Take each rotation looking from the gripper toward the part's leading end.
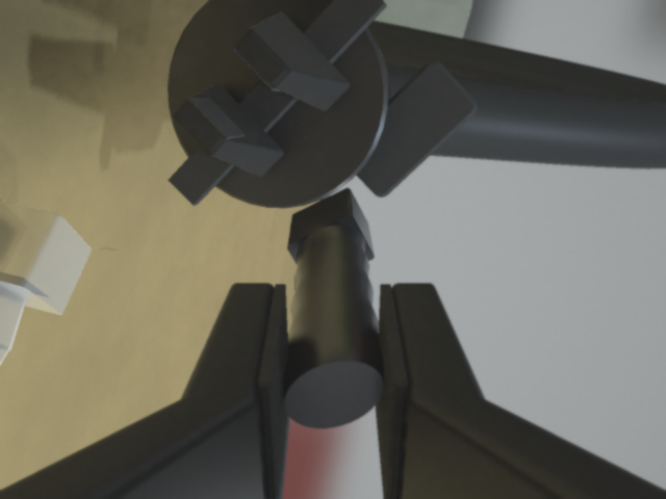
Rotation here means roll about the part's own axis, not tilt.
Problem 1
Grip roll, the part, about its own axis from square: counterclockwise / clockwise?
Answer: Counterclockwise

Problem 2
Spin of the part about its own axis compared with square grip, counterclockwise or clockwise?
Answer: Counterclockwise
